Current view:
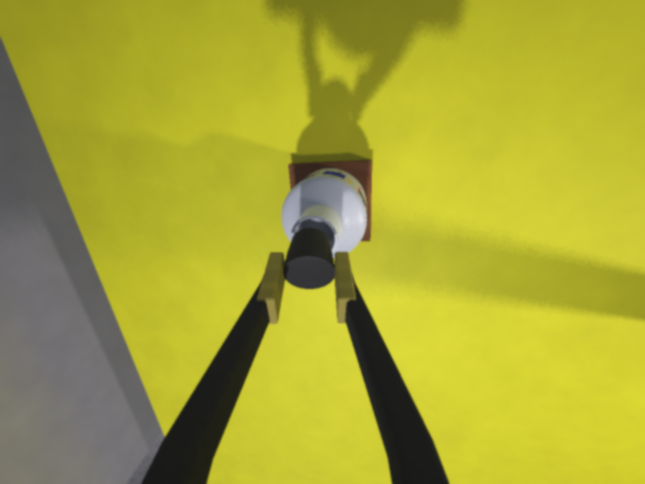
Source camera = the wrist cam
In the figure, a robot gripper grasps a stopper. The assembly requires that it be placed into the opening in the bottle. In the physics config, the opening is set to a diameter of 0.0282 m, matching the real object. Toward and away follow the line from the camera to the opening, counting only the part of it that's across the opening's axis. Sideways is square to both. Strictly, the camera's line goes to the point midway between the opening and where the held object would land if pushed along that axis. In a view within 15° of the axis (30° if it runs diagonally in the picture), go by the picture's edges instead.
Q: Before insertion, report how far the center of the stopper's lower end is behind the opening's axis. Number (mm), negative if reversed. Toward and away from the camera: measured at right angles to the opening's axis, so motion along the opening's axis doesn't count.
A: -1.0

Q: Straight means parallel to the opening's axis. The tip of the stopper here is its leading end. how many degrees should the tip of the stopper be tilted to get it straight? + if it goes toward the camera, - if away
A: -15.9°

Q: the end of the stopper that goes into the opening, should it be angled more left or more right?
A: right

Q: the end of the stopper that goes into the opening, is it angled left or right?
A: left

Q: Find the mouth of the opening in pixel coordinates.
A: (314, 238)

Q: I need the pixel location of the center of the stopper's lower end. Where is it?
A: (310, 242)

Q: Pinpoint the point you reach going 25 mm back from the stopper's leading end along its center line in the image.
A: (309, 273)

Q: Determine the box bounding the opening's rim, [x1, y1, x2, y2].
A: [293, 218, 334, 257]

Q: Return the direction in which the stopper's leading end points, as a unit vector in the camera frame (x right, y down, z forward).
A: [-0.01, -0.70, 0.72]

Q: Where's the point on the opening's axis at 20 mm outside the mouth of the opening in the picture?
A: (307, 251)

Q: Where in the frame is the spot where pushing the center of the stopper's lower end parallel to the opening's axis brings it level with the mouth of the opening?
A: (313, 236)

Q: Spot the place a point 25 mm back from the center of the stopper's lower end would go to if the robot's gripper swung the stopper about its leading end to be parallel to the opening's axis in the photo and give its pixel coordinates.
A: (301, 260)
